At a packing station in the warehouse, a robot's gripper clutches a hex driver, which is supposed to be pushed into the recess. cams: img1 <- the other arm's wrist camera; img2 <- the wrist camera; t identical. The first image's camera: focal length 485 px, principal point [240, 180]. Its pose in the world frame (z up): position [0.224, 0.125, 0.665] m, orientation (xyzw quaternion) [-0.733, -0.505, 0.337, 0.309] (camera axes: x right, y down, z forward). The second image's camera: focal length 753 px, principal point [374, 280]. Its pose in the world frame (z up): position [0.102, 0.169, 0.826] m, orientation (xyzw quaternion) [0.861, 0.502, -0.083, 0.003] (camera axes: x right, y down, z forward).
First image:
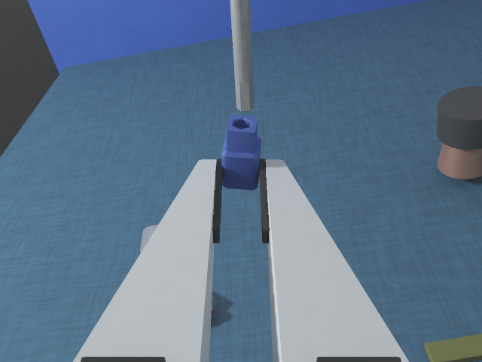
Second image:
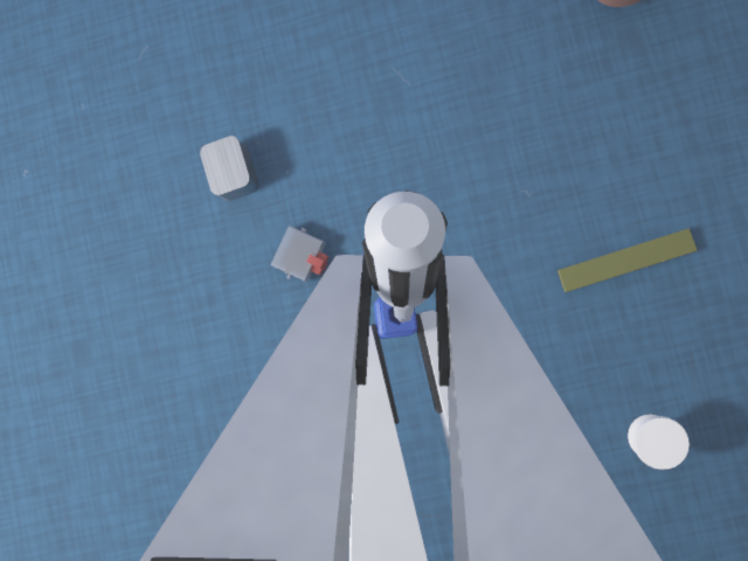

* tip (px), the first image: [245, 108]
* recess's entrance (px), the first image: [242, 123]
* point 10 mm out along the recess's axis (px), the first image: [242, 96]
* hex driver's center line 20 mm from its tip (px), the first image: [242, 48]
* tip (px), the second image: [403, 313]
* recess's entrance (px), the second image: [398, 314]
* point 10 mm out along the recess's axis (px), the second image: [401, 312]
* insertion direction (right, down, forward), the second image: [-0.04, 0.10, 0.99]
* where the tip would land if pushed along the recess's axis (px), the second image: [402, 314]
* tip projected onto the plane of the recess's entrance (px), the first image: [245, 124]
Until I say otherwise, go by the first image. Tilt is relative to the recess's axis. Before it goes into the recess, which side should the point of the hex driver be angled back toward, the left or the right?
It should be angled back toward the left.
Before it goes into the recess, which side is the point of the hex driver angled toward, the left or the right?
It's angled toward the right.
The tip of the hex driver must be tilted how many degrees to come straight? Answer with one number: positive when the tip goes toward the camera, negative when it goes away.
-5.7°
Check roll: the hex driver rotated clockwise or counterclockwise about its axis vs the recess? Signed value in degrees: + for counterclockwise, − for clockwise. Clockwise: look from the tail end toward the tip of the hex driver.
-23.4
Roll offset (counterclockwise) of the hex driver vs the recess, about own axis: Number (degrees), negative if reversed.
-23.4
